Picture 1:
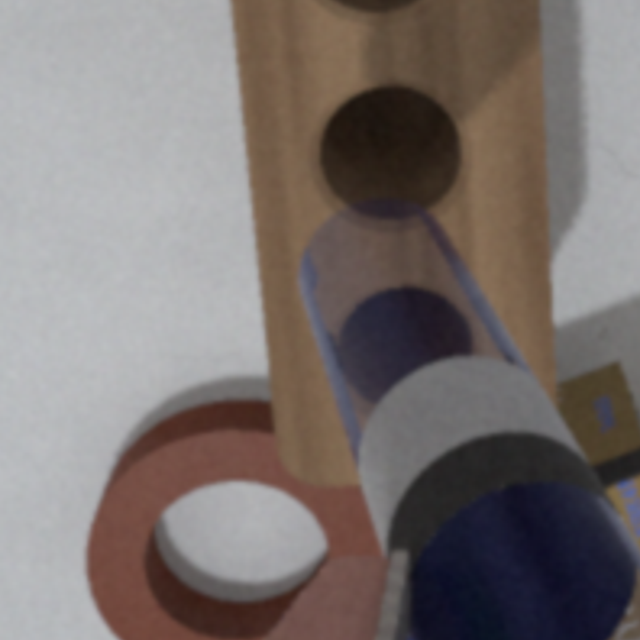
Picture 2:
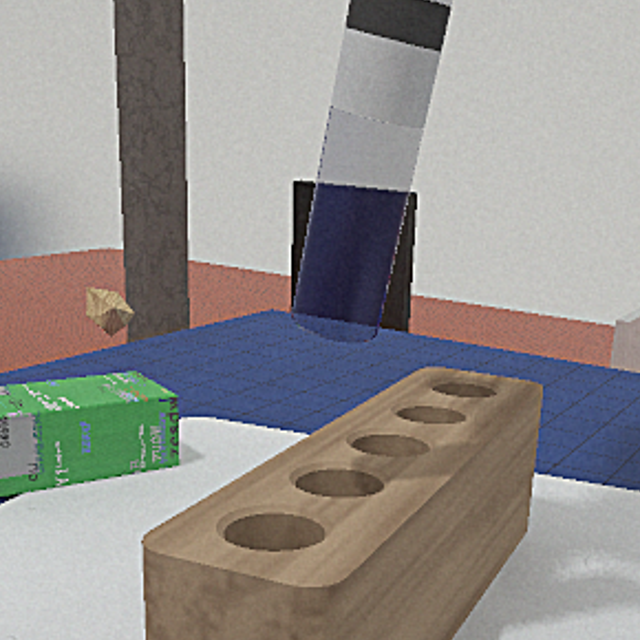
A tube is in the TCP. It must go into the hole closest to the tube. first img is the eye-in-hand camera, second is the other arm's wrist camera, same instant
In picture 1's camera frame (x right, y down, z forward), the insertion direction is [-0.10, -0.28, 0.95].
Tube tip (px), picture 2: (333, 328)
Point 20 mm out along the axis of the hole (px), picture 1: (390, 205)
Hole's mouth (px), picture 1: (391, 156)
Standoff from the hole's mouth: 35 mm

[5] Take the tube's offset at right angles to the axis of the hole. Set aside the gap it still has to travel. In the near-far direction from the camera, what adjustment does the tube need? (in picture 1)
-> Move it nearer the camera.

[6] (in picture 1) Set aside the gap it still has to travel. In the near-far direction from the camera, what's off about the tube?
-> It's too far from the camera.
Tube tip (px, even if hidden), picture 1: (377, 269)
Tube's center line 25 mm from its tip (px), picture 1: (418, 360)
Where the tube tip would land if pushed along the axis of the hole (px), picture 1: (380, 173)
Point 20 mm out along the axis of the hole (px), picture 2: (343, 394)
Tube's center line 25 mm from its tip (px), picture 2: (357, 212)

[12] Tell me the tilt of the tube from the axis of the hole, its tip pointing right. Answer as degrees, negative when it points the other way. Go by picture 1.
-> -11

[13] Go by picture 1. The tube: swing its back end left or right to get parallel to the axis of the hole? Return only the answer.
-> Left

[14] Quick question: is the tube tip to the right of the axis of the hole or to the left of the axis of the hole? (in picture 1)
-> Left
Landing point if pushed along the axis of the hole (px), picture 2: (328, 480)
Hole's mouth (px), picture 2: (340, 478)

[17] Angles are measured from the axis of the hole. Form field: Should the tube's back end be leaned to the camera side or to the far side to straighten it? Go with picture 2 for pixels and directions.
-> The back end should be leaned 5° to the far side.

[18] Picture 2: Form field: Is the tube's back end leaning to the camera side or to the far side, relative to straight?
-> The back end leans 5° to the camera side.
